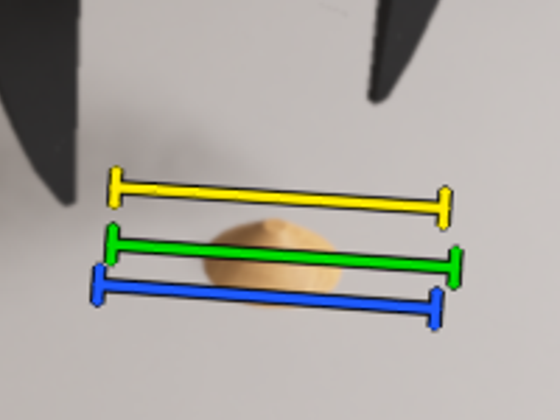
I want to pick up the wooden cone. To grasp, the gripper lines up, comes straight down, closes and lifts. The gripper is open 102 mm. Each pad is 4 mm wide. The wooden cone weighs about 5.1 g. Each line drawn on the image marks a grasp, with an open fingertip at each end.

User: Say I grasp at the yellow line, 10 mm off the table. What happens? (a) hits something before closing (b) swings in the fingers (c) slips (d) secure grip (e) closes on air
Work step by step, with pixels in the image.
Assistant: Open fingertips: (115, 187) and (444, 208)
Way in: clear.
Between the pads: nothing. They close 8 mm short of it.
Answer: e
